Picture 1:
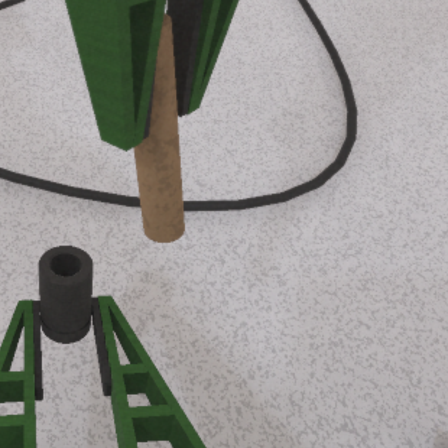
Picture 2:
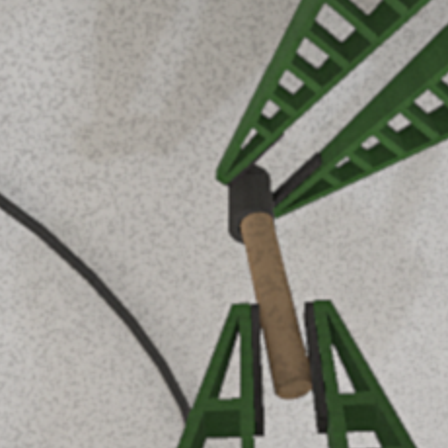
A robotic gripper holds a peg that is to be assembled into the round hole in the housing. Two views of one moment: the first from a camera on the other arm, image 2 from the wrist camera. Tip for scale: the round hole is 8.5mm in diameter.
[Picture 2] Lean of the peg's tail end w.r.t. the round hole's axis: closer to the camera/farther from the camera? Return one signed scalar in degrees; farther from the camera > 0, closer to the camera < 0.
7
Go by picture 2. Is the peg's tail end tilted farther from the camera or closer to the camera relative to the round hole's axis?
Farther
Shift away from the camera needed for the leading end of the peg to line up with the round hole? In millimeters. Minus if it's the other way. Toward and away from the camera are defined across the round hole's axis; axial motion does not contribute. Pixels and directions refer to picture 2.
28.0
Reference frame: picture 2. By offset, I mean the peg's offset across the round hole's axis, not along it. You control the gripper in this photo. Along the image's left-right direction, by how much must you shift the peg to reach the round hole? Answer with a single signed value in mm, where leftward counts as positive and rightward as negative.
+1.5 mm
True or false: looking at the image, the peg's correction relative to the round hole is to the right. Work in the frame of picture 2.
False
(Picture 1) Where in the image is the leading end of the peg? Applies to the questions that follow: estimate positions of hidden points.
(164, 230)
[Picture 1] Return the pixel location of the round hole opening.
(65, 263)
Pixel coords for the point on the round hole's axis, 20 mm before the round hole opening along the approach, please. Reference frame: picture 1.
(65, 202)
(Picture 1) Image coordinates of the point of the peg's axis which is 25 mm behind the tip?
(153, 121)
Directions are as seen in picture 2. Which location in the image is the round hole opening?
(251, 228)
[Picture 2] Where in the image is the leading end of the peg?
(256, 222)
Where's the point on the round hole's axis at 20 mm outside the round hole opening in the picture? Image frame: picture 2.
(253, 278)
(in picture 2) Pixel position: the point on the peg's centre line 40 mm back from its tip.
(291, 375)
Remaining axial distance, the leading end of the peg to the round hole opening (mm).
28.5 mm
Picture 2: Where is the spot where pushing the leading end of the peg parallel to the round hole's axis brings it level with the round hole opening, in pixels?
(253, 153)
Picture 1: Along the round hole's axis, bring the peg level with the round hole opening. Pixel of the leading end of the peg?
(151, 327)
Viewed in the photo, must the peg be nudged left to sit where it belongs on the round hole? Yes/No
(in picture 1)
Yes
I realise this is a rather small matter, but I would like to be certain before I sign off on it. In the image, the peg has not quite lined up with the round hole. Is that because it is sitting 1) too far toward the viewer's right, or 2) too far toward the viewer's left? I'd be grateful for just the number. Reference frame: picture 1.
1
